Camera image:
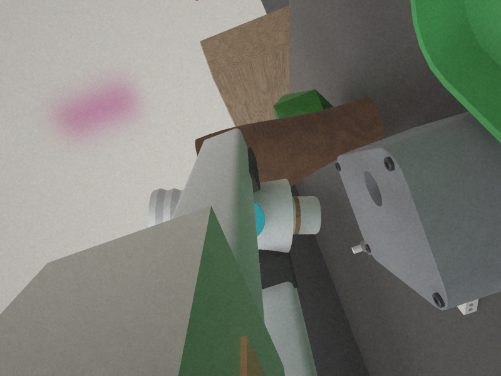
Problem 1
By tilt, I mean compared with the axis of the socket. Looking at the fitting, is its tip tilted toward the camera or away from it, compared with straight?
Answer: away
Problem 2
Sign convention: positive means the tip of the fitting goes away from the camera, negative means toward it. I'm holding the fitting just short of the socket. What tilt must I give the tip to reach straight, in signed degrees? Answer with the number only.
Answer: -10
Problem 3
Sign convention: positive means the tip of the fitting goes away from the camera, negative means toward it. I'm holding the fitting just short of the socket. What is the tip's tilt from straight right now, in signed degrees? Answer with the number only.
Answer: 10
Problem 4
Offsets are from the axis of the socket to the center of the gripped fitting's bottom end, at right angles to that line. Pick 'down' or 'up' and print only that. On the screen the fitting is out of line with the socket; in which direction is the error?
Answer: down
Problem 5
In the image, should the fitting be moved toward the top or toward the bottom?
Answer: Top
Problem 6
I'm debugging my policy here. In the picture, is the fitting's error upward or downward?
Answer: Downward
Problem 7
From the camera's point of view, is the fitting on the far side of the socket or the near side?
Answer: The near side
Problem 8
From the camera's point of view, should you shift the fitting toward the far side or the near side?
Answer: The far side
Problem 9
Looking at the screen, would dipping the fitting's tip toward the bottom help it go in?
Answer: No
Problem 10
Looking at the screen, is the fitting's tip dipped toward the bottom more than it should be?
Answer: Yes
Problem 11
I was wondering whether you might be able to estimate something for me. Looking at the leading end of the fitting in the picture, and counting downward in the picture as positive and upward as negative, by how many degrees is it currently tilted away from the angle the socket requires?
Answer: +19°
